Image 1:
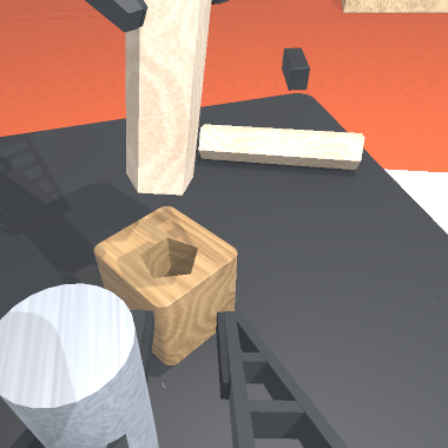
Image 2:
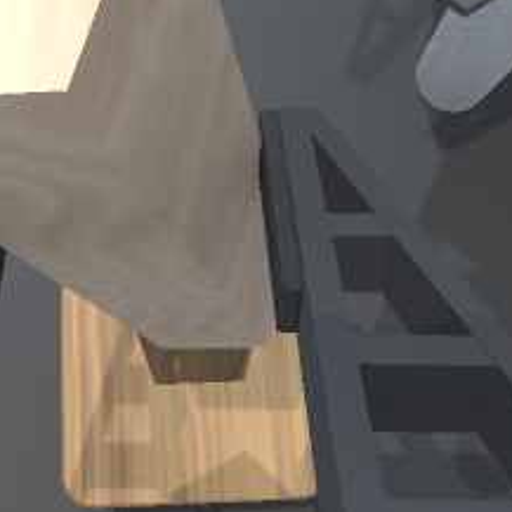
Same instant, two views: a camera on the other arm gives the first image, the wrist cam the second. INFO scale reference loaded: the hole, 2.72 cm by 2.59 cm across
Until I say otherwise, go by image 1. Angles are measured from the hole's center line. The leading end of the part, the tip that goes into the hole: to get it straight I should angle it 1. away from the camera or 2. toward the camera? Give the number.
1
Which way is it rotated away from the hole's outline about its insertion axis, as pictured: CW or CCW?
CW
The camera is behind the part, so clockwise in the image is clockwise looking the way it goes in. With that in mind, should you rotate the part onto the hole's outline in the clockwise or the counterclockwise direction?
Rotate it in the counterclockwise direction.
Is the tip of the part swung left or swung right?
It's swung left.
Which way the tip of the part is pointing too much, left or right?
It points too much to the left.
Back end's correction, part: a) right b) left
b
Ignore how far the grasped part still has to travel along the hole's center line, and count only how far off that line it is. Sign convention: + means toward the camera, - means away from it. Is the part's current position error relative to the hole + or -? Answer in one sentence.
The error is +.
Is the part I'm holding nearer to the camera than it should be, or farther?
It's nearer than it should be.
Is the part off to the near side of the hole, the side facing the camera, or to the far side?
near
